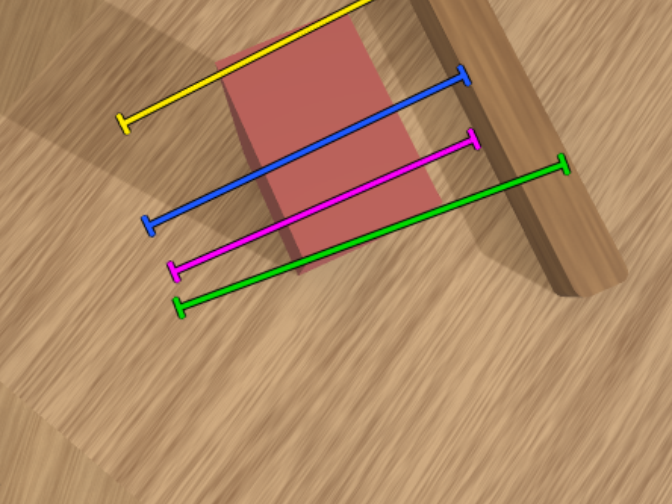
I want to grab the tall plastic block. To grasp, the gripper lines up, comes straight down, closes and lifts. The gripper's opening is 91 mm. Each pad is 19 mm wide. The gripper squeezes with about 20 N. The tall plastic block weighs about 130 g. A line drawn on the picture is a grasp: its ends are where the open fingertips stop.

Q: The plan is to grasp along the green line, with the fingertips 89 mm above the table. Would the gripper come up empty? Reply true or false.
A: false
